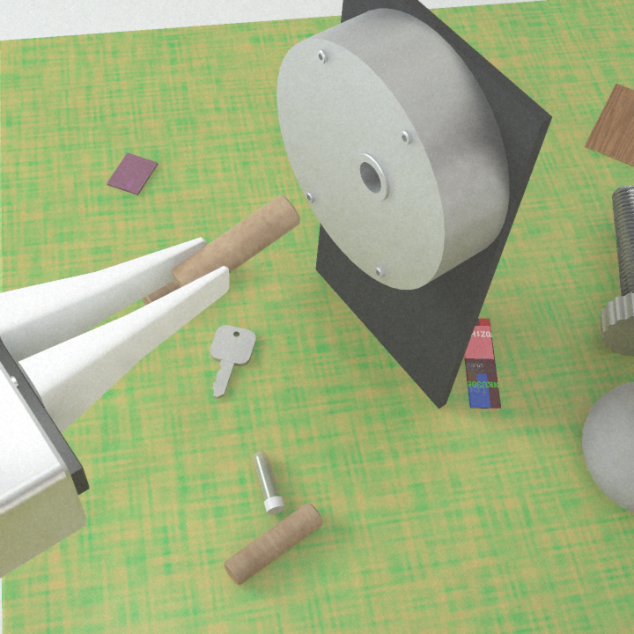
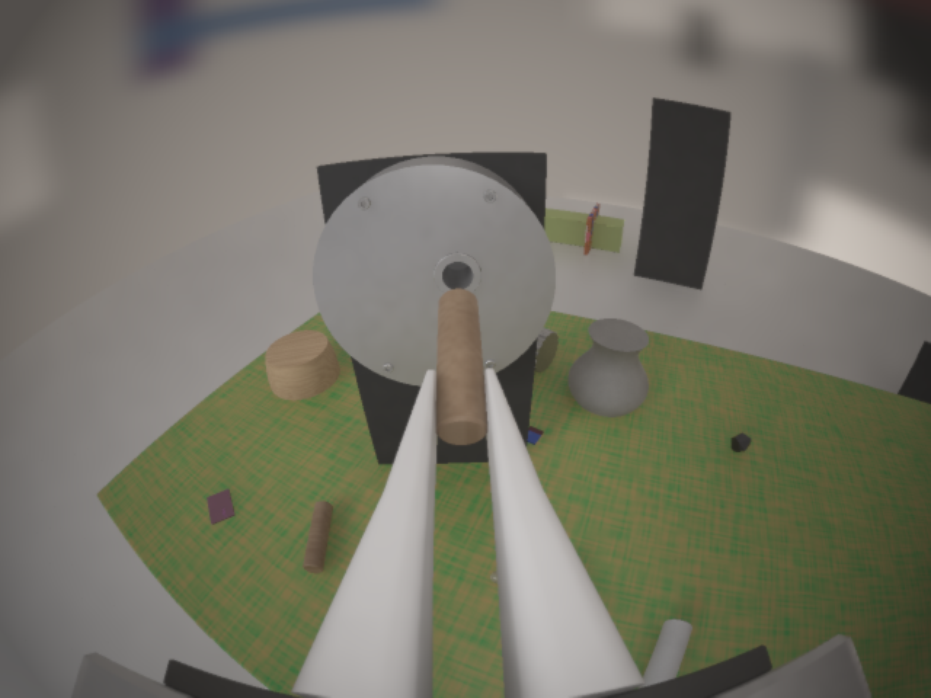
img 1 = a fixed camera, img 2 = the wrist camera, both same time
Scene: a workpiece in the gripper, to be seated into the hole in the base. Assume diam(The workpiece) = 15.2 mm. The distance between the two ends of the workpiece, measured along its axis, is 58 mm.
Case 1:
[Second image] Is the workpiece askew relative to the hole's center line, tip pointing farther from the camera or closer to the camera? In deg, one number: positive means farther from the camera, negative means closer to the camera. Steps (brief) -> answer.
If it were straight, the workpiece would be seen about 27° from end-on
It's seen about 39° from end-on
Its rear end leans 39 - 27 = 12° farther from the camera, so its tip points closer to the camera
=> -12
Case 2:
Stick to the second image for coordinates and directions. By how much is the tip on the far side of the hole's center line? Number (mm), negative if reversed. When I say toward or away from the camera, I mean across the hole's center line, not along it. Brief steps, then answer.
The second image: tip at [458, 302], hole at [457, 276]
The first image: tip at [291, 208], hole at [370, 177]
Let g be the gap along the axis, d the offset away from the second image's camera, and s the offset to the right in the second image
s ≈ 0.0 mm
In the second image it looks 10.2 mm out along the axis: 0.39 g + 0.92 d = 10.2
In the first image it looks 36.2 mm out along the axis: 0.88 g + 0.41 d - 0.25 s = 36.2
Solving: g = 44.8 mm, d = -7.9 mm
=> -7.9
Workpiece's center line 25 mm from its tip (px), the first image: [244, 241]
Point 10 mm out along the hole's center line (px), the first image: [353, 187]
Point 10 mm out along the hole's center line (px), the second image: [457, 284]
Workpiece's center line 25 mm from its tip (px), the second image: [459, 349]
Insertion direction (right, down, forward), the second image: [-0.02, -0.56, 0.83]
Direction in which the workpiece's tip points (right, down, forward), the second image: [-0.03, -0.72, 0.69]
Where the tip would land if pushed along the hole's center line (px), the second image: [457, 260]
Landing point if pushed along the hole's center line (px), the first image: [372, 165]
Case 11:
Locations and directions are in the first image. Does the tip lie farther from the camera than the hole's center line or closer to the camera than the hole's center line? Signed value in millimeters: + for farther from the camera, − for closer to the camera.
-7.1
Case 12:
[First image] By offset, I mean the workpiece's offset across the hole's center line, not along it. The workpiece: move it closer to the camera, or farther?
Farther
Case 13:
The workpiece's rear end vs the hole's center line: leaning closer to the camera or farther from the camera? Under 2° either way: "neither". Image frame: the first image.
Farther
